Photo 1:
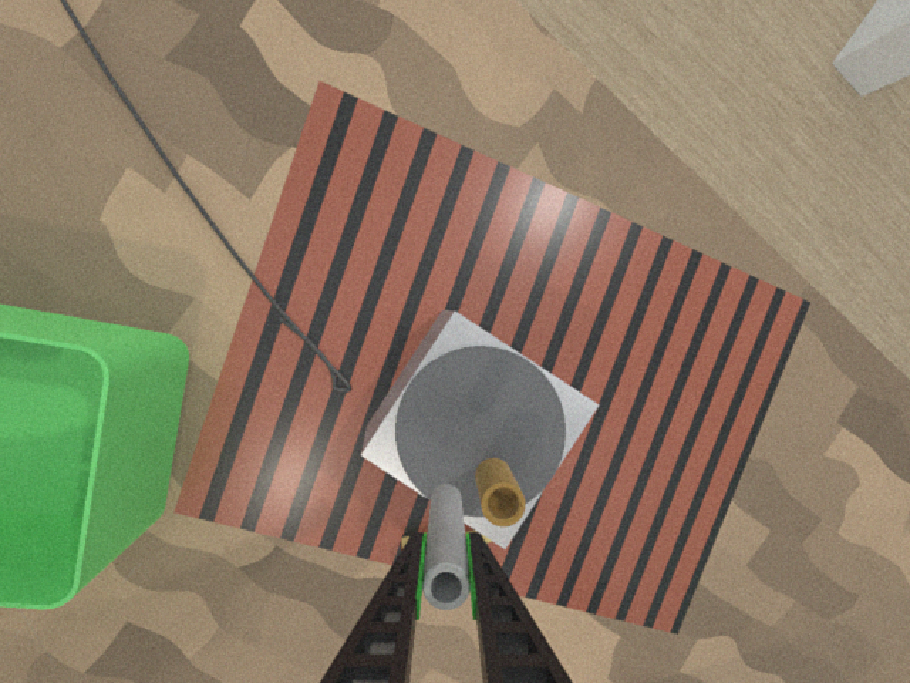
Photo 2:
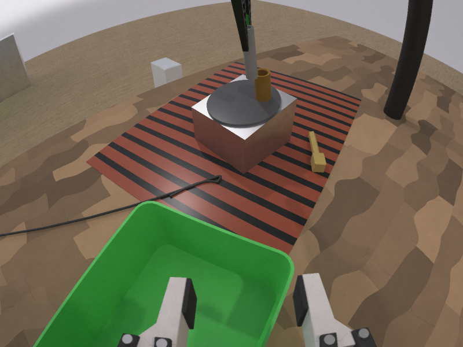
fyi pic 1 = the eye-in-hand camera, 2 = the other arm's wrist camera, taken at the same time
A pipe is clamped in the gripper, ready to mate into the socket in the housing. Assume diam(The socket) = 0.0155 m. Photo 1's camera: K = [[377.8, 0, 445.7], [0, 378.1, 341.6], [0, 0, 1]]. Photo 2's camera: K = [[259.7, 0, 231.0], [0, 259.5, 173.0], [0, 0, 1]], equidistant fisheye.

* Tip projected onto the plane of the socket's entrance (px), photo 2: [252, 84]
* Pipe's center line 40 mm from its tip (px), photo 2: [248, 46]
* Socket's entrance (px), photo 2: [261, 72]
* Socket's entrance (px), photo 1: [503, 504]
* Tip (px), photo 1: [446, 499]
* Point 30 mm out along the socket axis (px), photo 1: [514, 536]
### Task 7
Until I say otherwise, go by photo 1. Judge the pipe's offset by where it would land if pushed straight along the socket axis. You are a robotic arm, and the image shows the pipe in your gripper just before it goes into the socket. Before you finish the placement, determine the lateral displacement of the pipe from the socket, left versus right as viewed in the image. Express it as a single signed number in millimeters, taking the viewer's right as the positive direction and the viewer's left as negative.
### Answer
-26.4 mm
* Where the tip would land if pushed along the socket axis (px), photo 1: [446, 490]
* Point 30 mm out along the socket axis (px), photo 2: [260, 51]
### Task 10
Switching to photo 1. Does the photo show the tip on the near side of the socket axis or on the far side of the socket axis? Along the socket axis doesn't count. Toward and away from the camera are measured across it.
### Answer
Near side
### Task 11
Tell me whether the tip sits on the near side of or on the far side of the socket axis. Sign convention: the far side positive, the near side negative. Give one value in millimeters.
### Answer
-12.1
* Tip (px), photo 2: [252, 76]
